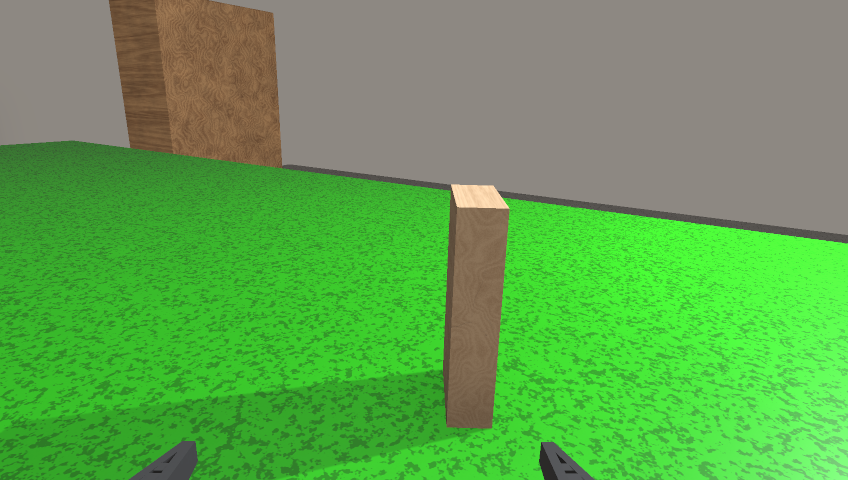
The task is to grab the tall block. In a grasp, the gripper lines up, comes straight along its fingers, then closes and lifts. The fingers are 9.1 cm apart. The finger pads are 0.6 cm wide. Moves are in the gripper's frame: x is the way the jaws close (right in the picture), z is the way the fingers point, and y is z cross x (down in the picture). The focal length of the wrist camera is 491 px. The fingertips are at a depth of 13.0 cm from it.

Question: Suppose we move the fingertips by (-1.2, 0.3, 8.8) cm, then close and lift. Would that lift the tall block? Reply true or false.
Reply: false

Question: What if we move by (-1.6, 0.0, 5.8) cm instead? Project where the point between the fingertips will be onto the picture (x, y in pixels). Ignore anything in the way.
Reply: (339, 343)

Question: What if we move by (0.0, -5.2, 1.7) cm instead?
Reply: (375, 244)

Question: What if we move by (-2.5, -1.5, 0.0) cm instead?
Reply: (271, 400)

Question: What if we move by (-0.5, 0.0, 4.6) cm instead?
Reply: (365, 360)
